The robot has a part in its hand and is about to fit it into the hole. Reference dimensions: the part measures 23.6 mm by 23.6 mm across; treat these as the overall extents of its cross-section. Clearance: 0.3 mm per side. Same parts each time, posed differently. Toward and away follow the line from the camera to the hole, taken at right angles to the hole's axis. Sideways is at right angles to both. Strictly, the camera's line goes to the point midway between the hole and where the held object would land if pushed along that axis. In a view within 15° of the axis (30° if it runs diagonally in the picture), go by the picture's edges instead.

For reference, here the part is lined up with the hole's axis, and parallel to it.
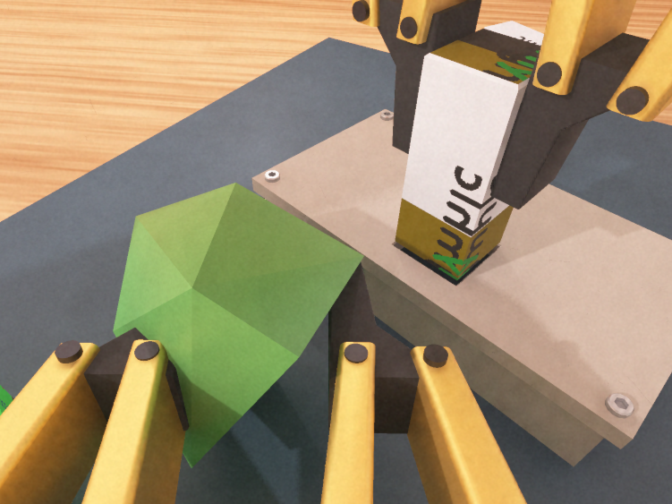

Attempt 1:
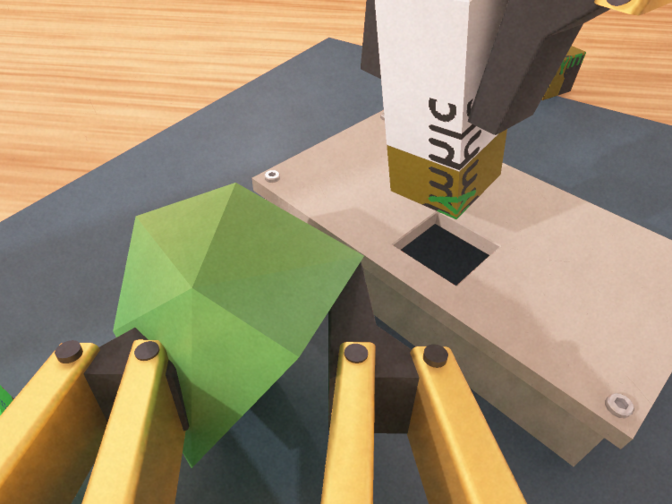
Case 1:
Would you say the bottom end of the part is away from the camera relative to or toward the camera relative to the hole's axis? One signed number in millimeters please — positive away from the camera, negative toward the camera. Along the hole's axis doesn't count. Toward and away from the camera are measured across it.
8.5
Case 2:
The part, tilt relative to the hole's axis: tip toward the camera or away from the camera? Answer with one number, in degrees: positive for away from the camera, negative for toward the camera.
6
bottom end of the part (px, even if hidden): (444, 184)

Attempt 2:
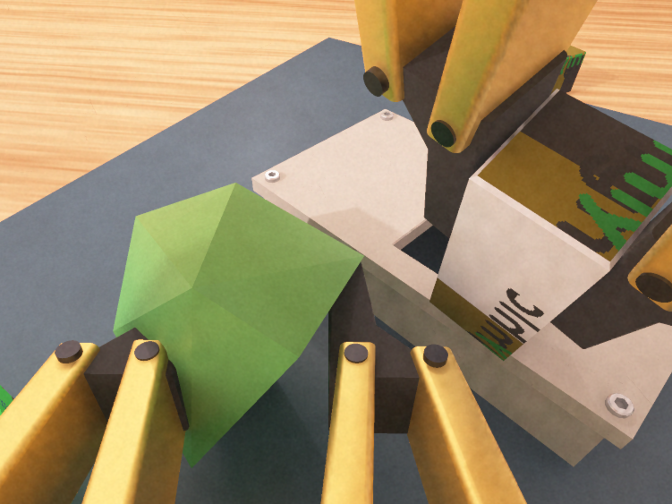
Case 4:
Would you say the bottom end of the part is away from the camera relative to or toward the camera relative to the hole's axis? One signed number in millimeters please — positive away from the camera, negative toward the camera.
-23.0
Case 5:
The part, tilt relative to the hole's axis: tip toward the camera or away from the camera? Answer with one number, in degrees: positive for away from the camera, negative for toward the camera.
21
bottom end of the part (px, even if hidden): (492, 299)

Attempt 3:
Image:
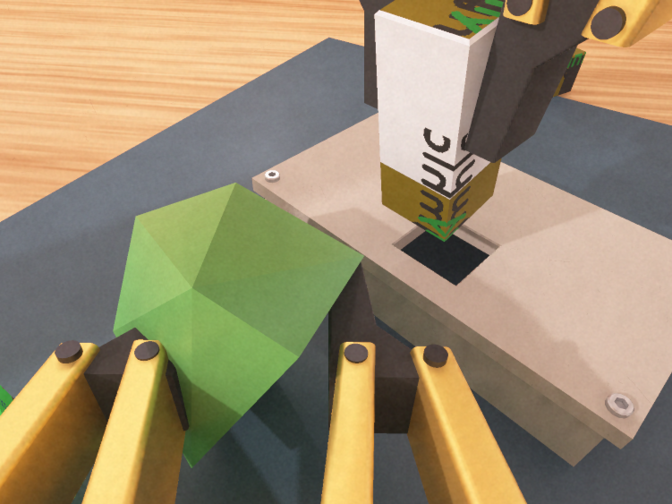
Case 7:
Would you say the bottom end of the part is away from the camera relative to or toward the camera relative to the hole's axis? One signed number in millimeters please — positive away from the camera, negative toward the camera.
3.7
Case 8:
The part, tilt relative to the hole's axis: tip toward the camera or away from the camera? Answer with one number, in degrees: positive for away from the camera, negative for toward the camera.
9
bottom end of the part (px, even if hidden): (436, 201)

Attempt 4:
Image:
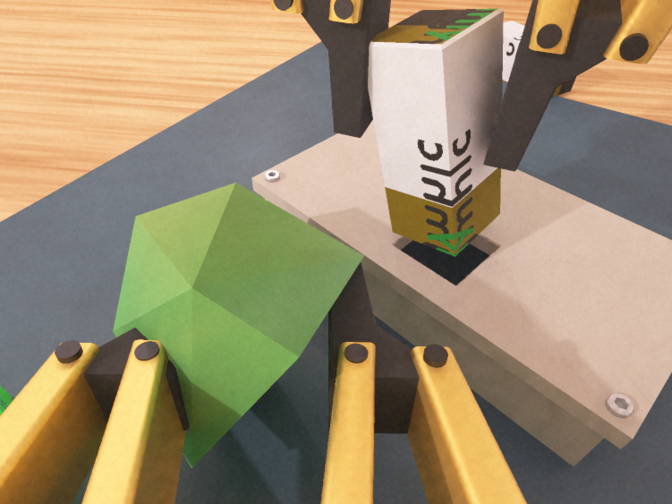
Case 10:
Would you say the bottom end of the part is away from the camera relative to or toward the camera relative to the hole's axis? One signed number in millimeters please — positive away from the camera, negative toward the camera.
3.0
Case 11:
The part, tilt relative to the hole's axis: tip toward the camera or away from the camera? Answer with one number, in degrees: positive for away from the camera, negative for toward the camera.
-1
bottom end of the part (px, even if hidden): (445, 225)

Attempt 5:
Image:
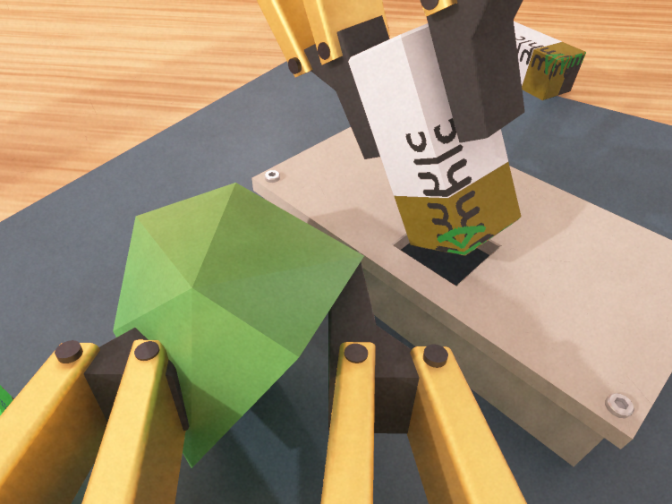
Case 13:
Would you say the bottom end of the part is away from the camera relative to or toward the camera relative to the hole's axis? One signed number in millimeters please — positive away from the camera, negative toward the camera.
-0.7
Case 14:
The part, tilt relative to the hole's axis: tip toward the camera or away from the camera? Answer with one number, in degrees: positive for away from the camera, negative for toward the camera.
-14
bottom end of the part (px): (464, 233)
